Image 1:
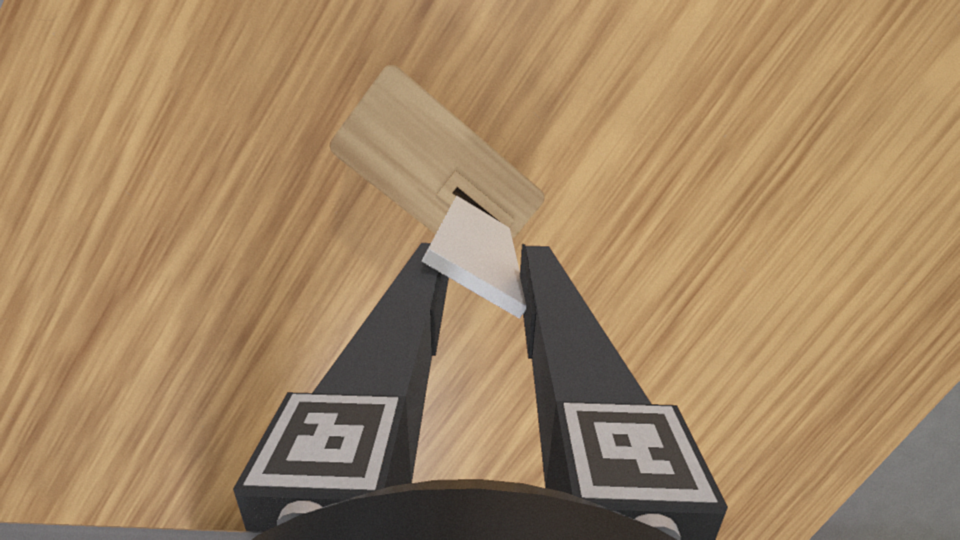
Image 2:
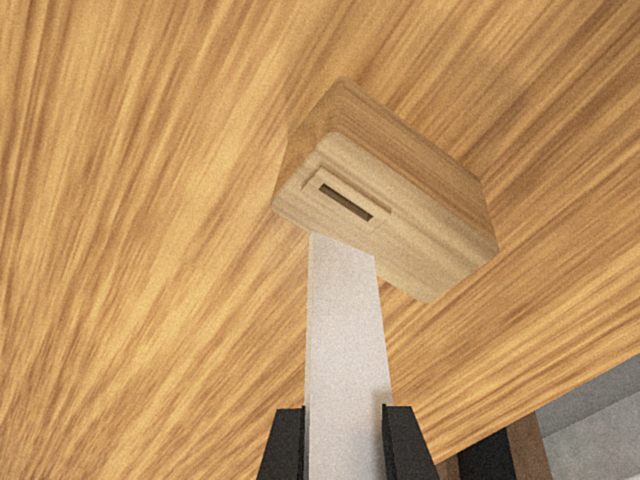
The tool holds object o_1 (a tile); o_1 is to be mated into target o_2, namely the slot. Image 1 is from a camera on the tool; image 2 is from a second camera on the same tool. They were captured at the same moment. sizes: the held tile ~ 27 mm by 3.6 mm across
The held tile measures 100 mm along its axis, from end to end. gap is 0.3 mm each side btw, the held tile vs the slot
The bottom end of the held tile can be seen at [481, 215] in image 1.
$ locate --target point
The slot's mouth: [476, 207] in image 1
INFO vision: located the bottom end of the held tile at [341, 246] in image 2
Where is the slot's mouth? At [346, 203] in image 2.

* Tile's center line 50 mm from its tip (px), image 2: [347, 347]
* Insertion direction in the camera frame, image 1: [-0.07, -0.24, 0.97]
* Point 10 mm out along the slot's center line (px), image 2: [344, 216]
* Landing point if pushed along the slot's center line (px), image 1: [476, 207]
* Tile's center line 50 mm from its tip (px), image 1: [479, 239]
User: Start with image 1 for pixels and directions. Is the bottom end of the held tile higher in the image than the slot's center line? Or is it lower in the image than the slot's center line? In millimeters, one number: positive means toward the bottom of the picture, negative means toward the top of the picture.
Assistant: 0.1
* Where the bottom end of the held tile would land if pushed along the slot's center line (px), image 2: [345, 202]
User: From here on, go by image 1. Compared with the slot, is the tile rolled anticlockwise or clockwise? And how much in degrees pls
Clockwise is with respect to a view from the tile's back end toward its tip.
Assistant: Anticlockwise, 8°
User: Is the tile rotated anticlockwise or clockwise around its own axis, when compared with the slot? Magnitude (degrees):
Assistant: Anticlockwise, 8°
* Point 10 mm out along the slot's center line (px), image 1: [477, 209]
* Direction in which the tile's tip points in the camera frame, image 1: [0.03, -0.27, 0.96]
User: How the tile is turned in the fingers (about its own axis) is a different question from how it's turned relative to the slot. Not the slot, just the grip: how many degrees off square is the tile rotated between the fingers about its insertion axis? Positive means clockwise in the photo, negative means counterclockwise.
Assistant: 30°
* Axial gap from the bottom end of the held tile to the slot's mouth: 29.2 mm
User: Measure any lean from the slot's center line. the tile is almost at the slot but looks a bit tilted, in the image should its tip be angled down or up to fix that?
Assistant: its tip should be angled down.
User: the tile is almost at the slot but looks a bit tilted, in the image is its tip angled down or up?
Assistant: its tip is angled up.
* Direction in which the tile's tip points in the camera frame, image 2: [0.00, -0.62, 0.78]
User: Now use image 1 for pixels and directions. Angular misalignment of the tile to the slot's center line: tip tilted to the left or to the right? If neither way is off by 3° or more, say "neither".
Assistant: Right
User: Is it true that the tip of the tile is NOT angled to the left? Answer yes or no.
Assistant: yes
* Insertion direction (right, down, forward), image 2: [0.09, -0.64, 0.76]
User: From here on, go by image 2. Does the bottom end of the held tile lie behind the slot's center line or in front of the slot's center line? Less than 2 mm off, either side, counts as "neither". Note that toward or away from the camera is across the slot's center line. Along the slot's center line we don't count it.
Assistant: neither
